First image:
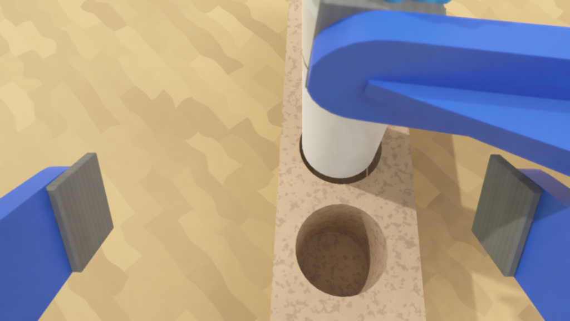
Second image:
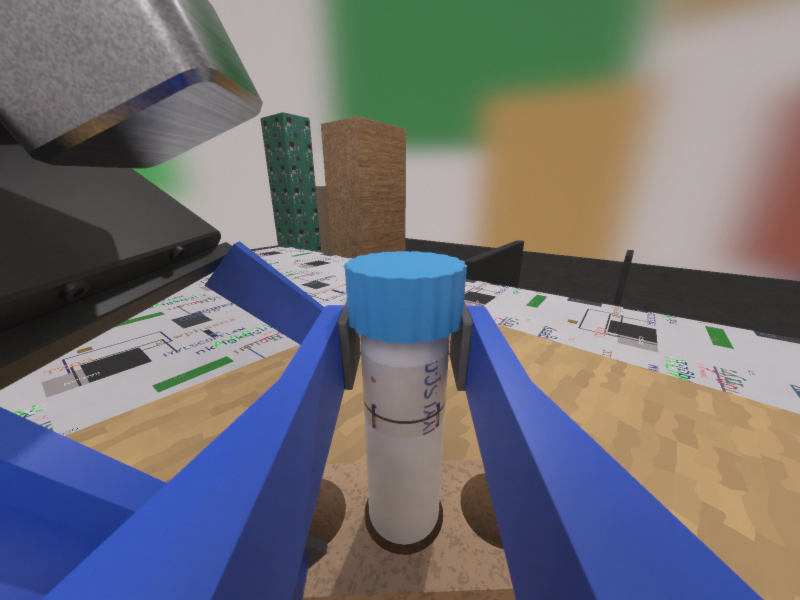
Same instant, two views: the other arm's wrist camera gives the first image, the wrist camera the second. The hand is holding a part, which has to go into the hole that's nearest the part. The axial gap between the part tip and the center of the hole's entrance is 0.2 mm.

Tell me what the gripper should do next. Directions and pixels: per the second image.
It's lined up and straight, so guide it straight in.
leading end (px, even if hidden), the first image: (338, 145)
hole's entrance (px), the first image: (340, 145)
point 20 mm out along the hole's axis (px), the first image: (347, 112)
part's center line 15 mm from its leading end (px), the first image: (343, 121)
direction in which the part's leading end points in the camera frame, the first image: [0.04, 0.40, 0.92]
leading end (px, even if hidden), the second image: (403, 508)
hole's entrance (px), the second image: (403, 510)
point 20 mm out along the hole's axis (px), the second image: (403, 463)
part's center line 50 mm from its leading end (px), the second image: (404, 375)
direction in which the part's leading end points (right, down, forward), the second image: [0.00, 0.94, 0.34]
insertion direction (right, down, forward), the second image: [0.00, 0.94, 0.34]
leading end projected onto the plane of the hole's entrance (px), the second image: (403, 508)
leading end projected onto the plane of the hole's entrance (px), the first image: (338, 145)
